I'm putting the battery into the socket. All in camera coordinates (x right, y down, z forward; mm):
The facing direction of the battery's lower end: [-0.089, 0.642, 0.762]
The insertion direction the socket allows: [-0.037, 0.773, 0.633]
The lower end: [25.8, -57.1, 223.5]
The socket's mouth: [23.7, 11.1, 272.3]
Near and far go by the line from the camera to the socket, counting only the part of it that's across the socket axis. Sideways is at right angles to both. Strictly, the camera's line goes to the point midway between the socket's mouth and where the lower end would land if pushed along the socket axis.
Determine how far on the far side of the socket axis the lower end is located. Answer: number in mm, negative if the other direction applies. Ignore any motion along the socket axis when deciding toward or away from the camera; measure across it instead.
5.3
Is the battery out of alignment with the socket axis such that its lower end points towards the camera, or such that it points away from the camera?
away
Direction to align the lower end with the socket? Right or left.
right
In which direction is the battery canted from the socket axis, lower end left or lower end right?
left
